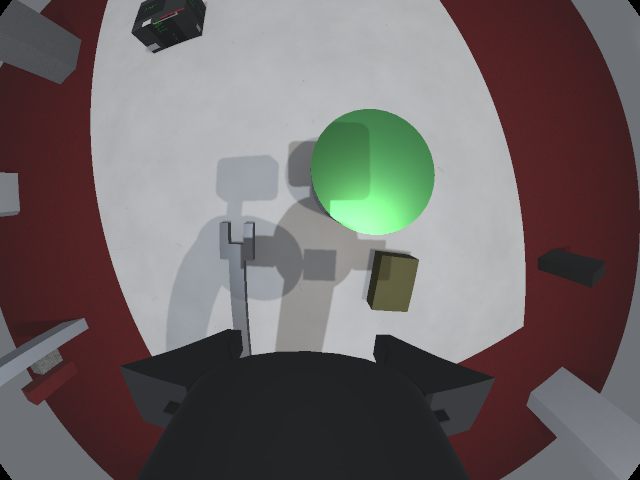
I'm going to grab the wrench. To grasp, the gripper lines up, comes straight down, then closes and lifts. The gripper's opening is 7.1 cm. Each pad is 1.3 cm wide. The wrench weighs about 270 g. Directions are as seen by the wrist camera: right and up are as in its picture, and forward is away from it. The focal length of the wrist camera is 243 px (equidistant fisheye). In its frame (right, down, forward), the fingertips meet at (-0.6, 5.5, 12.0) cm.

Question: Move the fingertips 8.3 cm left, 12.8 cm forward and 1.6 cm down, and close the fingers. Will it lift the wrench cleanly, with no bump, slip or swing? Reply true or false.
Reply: true

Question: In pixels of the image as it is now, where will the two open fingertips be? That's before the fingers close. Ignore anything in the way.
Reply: (208, 302) and (269, 308)

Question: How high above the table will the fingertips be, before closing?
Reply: 0.5 cm

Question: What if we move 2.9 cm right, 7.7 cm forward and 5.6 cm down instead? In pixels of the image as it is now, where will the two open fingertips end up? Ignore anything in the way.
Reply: (305, 364) and (383, 363)

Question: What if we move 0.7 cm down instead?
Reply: (243, 352) and (373, 356)
